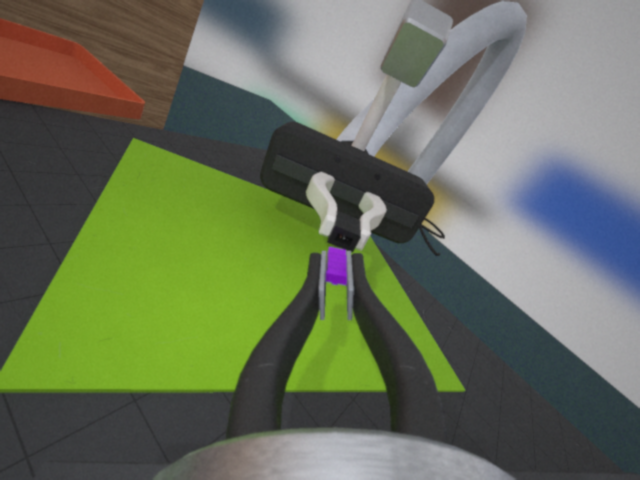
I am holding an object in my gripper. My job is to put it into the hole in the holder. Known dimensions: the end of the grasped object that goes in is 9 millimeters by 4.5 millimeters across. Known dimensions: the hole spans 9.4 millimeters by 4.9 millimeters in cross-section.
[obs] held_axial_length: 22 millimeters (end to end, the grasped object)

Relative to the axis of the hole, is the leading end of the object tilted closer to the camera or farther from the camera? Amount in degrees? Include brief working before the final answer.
If it were straight, the object would be seen about 30° from end-on
It's seen about 34° from end-on
Its rear end leans 34 - 30 = 4° farther from the camera, so its leading end points closer to the camera
=> 4 degrees closer
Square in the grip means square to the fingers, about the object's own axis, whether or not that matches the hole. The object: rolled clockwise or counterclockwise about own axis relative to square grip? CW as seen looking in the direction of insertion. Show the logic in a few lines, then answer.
Across its leading end, its midline runs from [327, 249] to [344, 253]
Square in the fingers, that would run from [327, 251] to [345, 251]
So it's rolled about 13° clockwise
=> clockwise
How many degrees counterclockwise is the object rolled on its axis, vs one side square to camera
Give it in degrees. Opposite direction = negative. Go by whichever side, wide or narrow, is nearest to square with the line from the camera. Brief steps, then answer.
Across its leading end, its midline runs from [327, 249] to [344, 253]
Square to the camera, that would run from [327, 251] to [345, 251]
So it's rolled about 13° clockwise
=> -13
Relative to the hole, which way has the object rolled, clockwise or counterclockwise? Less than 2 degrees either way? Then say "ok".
counterclockwise
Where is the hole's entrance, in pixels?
[344, 239]
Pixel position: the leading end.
[336, 251]
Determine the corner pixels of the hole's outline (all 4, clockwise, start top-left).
[338, 232], [353, 239], [349, 246], [334, 239]
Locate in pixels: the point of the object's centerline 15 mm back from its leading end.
[336, 269]
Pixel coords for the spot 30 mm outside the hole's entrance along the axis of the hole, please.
[342, 268]
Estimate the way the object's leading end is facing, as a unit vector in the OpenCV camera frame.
[0.02, -0.52, 0.85]
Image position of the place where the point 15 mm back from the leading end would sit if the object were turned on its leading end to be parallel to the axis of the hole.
[334, 267]
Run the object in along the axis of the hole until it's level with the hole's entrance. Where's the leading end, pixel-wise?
[337, 239]
